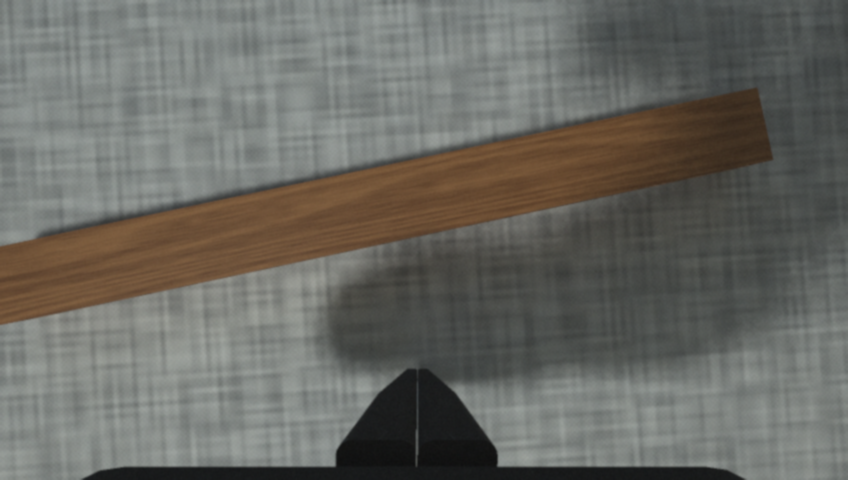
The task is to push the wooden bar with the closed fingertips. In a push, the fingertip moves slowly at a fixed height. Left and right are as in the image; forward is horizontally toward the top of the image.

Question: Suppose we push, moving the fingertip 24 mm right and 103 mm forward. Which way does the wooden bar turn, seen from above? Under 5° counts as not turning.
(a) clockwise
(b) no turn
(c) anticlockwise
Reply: c
